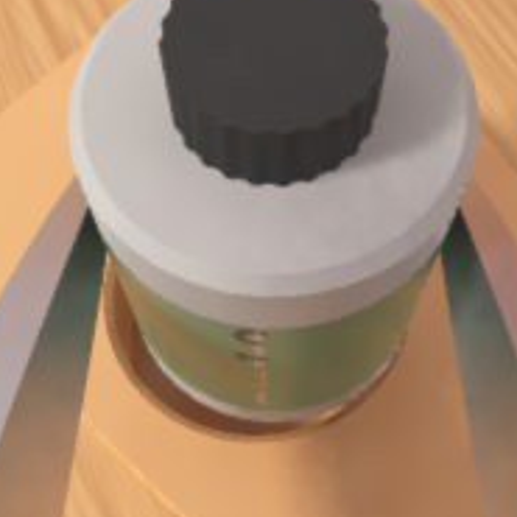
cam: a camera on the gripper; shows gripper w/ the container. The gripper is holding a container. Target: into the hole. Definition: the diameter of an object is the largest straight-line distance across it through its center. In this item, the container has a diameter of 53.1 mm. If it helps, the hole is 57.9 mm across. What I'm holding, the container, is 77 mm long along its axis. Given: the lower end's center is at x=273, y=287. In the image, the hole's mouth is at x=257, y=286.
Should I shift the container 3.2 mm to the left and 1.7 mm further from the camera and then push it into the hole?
Yes. It's already straight, so go ahead.
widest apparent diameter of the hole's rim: 291 px
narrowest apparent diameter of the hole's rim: 270 px
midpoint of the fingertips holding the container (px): x=273, y=197
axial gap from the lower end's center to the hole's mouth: 3.9 mm
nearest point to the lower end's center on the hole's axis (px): x=257, y=279
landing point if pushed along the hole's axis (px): x=273, y=294
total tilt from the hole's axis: 0 degrees
